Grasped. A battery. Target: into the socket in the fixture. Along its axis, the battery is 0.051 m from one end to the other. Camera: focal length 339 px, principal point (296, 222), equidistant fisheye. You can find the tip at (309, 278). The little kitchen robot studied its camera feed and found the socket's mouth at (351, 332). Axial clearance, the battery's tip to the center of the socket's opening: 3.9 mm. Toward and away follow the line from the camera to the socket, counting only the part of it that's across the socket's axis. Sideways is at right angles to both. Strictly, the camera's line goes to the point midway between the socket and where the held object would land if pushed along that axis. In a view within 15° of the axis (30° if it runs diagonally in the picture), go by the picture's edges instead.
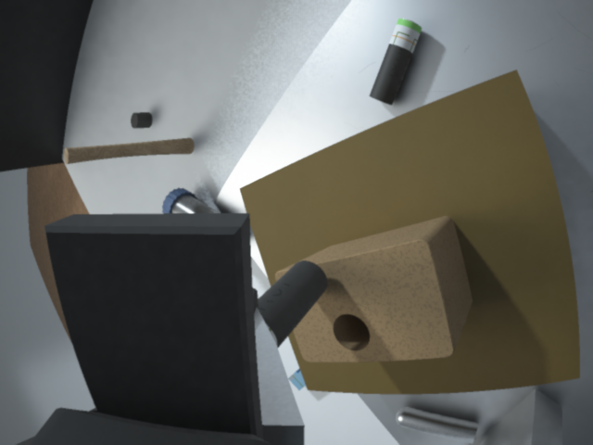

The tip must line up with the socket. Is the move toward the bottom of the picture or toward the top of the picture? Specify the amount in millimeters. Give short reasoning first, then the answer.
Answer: Tip at (309, 278), socket at (351, 332)
Gap along the axis ≈ 3.9 mm
Pushed straight in, it lands at (315, 274)
Its miss has a component of 68.0 px toward the top of the picture
Scale that way ≈ 2.75 px/mm
Offset = 68.0 / 2.75 = 24.7 mm
Answer: Down, 24.7 mm
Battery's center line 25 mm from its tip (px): (271, 318)
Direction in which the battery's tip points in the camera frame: [0.48, -0.36, 0.80]
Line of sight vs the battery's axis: 42 deg
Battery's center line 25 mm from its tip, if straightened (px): (262, 304)
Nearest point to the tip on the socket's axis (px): (345, 337)
